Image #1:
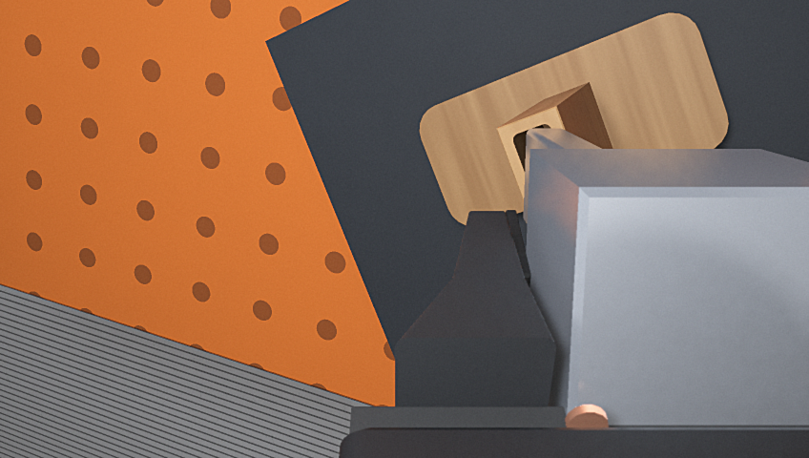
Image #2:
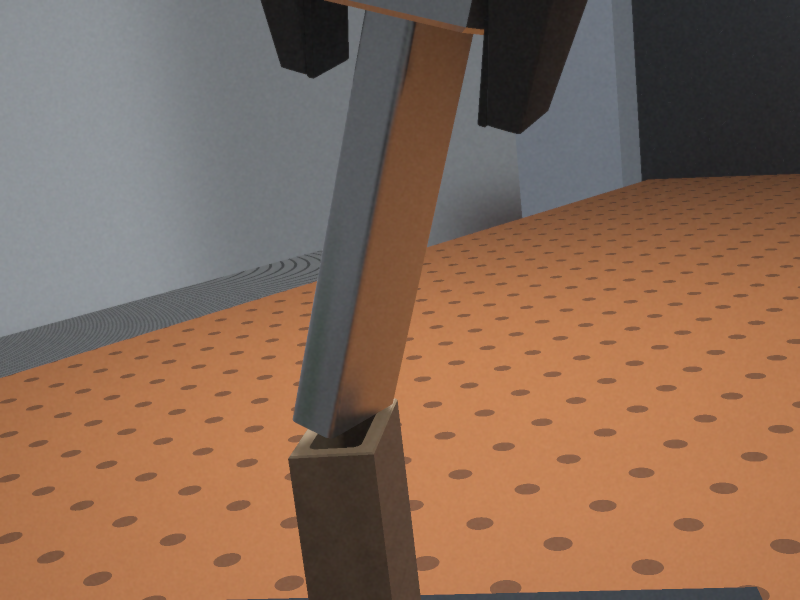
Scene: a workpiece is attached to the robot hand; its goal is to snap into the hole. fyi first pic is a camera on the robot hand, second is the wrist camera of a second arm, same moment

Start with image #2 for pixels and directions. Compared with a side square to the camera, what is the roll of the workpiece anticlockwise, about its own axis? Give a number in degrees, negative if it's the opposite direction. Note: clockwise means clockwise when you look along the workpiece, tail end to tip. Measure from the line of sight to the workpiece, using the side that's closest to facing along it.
-29

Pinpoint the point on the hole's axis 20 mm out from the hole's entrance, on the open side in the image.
x=335, y=339

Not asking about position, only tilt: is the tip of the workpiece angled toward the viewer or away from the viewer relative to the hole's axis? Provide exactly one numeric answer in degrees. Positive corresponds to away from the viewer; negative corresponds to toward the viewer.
10

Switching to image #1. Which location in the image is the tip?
x=544, y=176

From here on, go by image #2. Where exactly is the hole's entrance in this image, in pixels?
x=346, y=425

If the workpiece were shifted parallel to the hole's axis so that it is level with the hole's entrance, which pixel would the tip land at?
x=346, y=425

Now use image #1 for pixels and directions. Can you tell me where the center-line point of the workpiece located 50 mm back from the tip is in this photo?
x=586, y=213

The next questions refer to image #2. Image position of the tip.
x=344, y=410

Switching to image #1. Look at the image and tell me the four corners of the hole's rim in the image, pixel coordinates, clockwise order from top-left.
x=511, y=135, x=548, y=122, x=581, y=212, x=543, y=223

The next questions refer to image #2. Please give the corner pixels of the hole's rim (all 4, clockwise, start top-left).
x=334, y=406, x=381, y=403, x=360, y=447, x=307, y=449

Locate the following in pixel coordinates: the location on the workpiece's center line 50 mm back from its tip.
x=387, y=194

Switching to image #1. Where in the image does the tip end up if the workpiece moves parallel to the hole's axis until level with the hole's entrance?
x=546, y=173

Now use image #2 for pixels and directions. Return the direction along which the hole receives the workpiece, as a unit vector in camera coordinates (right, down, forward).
[0.11, 0.97, 0.20]

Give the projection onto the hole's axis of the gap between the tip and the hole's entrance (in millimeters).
3 mm

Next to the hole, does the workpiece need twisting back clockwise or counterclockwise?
counterclockwise

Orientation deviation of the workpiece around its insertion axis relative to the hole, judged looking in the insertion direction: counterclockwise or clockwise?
clockwise

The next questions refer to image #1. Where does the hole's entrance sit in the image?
x=546, y=173

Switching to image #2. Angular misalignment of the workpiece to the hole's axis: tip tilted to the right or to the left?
left

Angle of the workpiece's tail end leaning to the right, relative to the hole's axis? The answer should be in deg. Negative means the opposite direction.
17

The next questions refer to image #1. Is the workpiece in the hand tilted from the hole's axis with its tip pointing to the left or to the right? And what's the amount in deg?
left, 19°
